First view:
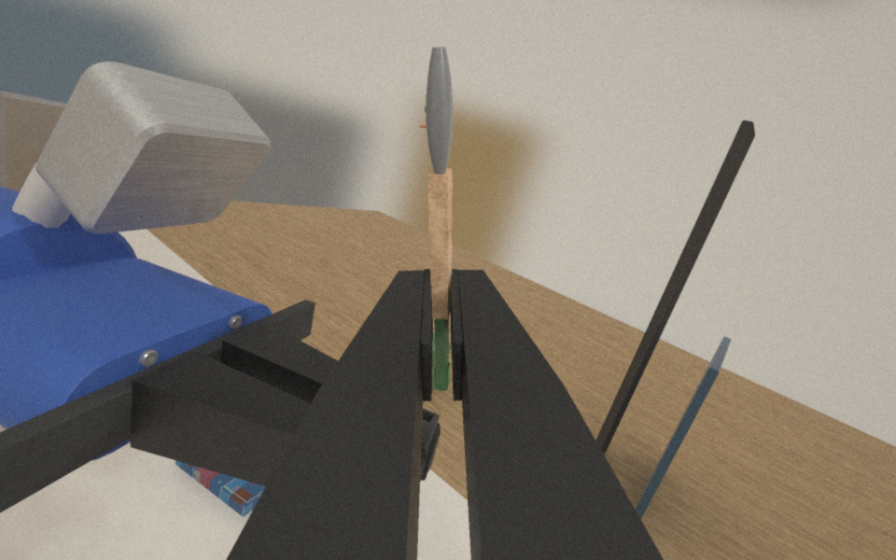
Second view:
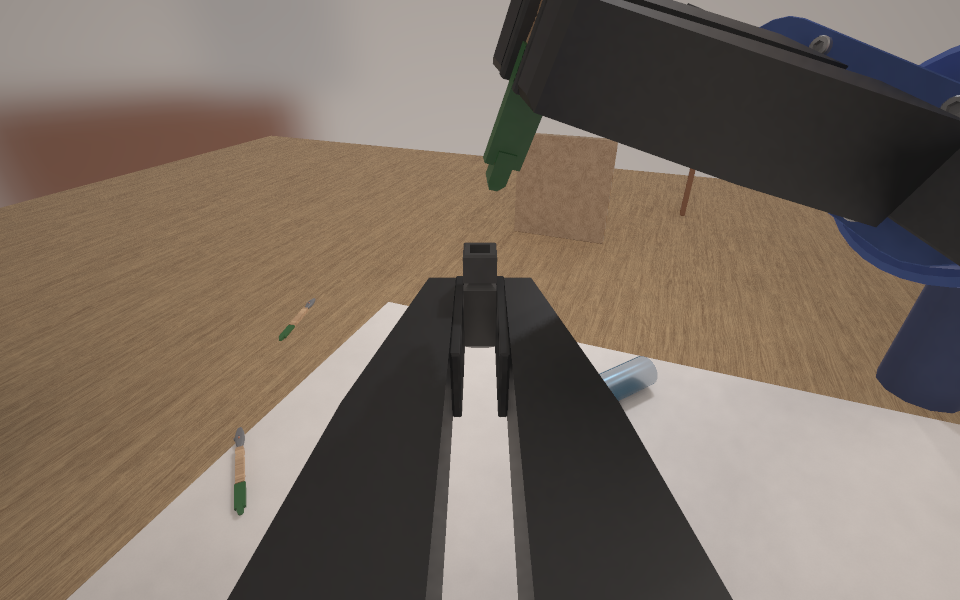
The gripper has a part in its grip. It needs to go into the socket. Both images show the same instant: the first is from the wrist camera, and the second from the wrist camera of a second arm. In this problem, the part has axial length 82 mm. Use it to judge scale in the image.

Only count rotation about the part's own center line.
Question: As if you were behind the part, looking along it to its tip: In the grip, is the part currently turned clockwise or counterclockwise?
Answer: clockwise
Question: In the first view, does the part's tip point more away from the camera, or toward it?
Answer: away
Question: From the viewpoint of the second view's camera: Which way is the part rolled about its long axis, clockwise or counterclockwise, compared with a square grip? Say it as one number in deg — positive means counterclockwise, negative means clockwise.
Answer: -10
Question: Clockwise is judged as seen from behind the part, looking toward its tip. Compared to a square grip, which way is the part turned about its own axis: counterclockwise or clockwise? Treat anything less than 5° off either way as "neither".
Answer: clockwise
